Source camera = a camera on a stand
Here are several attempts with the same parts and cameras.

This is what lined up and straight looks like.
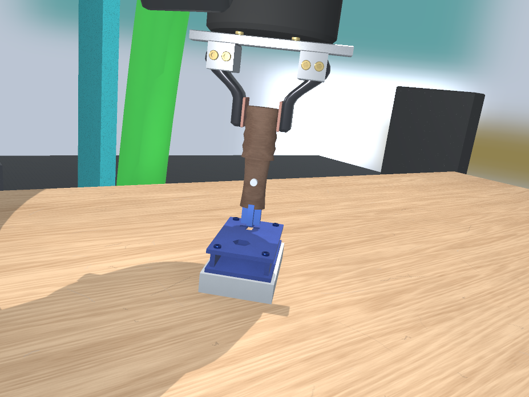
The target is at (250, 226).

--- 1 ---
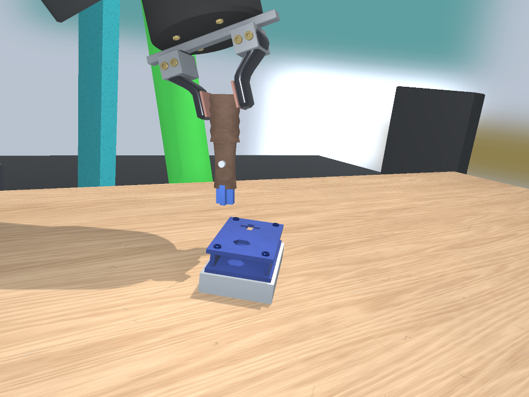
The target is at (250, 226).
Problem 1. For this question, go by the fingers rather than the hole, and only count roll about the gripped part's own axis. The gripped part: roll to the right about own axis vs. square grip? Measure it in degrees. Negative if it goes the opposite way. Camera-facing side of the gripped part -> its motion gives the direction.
3
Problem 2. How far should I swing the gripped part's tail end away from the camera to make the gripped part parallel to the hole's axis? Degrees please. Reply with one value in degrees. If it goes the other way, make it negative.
-1
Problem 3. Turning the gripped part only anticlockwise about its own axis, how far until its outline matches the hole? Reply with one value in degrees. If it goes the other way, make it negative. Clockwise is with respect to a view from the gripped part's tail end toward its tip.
8
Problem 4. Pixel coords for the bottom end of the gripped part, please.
(225, 203)
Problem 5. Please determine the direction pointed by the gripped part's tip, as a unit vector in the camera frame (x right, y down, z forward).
[-0.01, 0.97, 0.24]

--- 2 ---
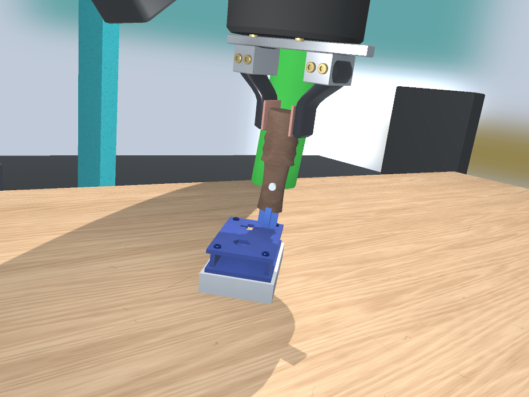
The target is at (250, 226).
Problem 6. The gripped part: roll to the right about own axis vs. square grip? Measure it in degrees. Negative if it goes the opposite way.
31
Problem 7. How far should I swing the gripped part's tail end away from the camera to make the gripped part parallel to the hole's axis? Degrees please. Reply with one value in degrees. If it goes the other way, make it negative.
8
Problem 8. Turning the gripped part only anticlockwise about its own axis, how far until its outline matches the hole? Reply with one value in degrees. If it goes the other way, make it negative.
1
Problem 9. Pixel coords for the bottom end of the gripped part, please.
(266, 224)
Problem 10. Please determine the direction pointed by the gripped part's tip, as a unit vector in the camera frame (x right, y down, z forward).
[-0.14, 0.91, 0.39]

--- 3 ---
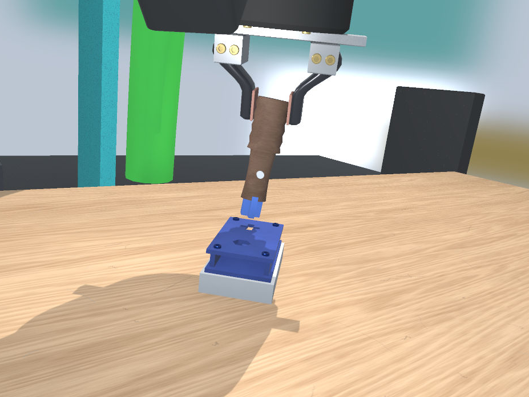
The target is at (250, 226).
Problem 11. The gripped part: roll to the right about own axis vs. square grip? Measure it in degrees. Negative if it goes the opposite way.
16
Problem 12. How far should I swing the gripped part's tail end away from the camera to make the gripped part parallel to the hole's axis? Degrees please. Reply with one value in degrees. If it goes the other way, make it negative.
1
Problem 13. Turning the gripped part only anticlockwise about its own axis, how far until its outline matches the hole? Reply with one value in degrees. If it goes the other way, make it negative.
-16
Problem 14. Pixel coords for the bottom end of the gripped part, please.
(249, 215)
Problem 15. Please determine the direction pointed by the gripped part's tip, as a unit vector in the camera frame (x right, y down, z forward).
[-0.20, 0.94, 0.27]

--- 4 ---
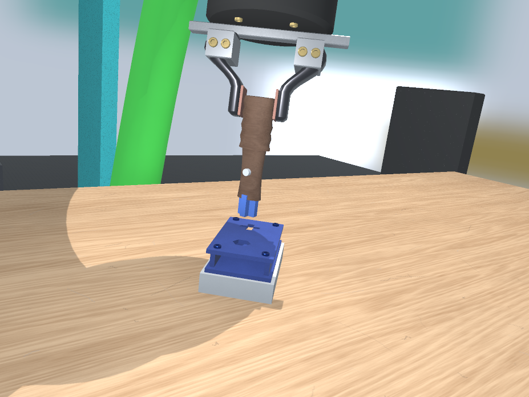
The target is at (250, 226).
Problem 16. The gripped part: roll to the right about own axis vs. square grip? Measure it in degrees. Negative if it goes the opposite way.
-23
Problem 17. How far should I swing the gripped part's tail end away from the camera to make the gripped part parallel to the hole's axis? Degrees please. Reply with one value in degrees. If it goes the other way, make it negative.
0
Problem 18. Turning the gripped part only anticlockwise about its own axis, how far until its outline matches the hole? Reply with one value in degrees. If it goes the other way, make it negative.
23
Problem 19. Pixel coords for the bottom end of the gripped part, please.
(247, 214)
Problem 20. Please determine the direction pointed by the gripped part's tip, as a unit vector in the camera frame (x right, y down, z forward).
[-0.11, 0.96, 0.26]

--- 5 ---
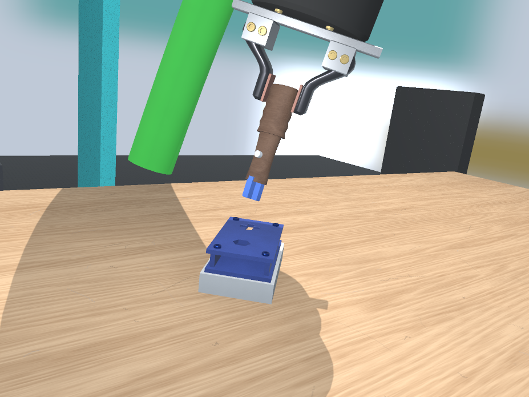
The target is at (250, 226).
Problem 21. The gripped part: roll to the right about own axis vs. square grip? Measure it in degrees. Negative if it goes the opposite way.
-29
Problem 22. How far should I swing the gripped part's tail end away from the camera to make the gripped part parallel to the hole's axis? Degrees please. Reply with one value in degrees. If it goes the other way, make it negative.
-11
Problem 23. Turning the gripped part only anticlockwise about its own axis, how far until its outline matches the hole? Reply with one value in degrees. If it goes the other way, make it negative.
33
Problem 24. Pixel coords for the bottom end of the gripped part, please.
(250, 198)
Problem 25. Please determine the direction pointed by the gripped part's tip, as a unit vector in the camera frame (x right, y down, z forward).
[-0.30, 0.95, 0.06]
